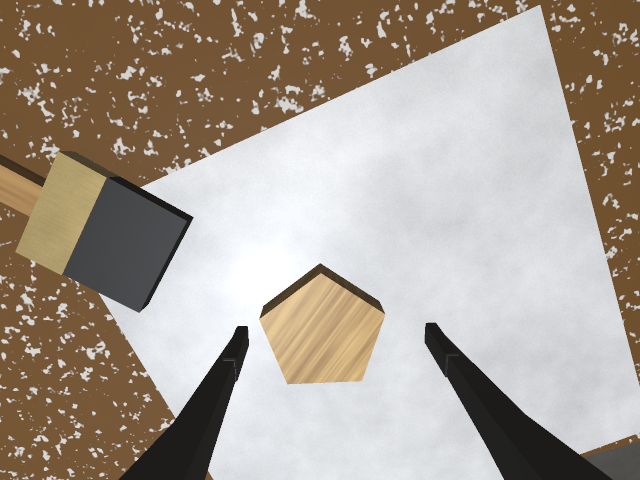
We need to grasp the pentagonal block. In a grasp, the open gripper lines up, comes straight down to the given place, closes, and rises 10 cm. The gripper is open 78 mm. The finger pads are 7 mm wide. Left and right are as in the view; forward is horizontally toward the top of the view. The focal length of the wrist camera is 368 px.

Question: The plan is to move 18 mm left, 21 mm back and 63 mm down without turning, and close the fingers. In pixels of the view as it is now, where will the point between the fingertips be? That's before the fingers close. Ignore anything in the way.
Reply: (300, 317)

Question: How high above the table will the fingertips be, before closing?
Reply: -5 mm

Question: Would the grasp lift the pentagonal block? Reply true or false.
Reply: false

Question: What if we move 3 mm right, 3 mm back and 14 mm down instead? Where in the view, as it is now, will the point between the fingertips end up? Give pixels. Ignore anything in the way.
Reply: (340, 325)

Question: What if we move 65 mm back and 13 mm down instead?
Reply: (334, 436)

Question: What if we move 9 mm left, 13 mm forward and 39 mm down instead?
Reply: (316, 277)

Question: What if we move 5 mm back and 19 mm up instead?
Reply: (340, 369)

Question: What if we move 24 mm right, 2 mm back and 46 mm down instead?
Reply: (374, 297)

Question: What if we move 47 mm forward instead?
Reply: (338, 230)

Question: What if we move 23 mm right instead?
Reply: (388, 333)
